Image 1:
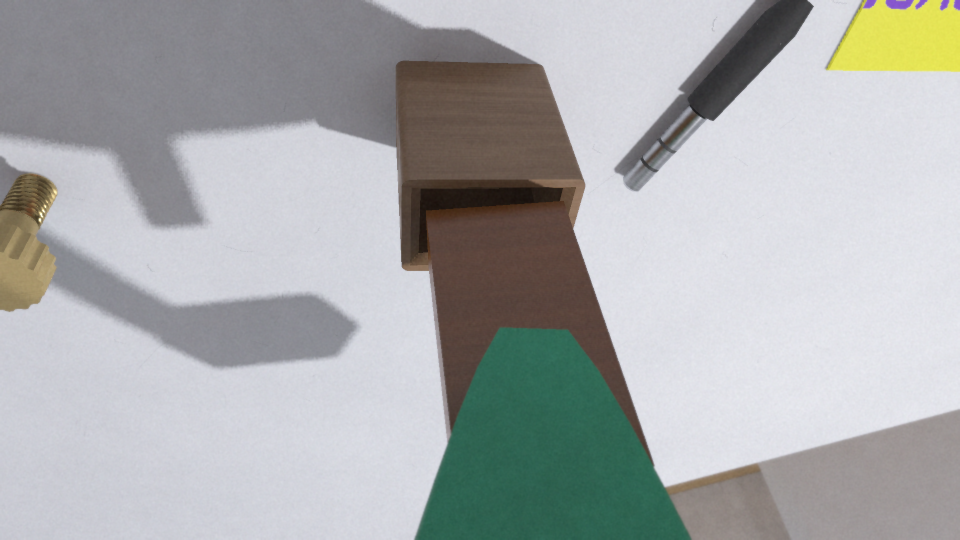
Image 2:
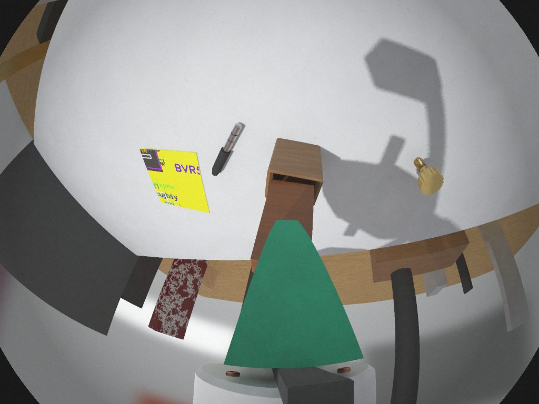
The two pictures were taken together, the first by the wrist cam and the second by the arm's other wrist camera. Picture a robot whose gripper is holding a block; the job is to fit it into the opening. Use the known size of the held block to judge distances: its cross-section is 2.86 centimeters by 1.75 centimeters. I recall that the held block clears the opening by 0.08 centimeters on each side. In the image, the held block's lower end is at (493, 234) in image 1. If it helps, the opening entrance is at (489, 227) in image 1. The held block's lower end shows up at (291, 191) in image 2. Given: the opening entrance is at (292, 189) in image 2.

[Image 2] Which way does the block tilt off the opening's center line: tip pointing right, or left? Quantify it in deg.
Right, 1°
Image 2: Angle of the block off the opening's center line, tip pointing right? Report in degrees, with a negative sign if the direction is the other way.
+1
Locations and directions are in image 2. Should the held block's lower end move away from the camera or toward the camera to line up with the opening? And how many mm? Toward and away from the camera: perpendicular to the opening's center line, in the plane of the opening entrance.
0 mm
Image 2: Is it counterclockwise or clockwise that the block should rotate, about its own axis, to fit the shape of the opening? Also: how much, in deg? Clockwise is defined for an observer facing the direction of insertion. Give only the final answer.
Clockwise, 4°
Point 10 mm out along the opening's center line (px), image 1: (495, 261)
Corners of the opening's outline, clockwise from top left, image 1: (421, 195), (565, 194), (548, 256), (419, 259)
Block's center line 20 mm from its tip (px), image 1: (508, 305)
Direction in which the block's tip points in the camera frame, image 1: [-0.13, -0.73, 0.67]
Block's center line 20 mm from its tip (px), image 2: (288, 213)
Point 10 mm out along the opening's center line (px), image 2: (291, 199)
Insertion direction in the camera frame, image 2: [0.16, -0.72, 0.67]
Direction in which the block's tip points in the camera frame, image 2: [0.18, -0.73, 0.66]
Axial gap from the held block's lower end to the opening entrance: 2 mm
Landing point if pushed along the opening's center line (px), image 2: (291, 189)
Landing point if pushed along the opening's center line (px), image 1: (492, 227)
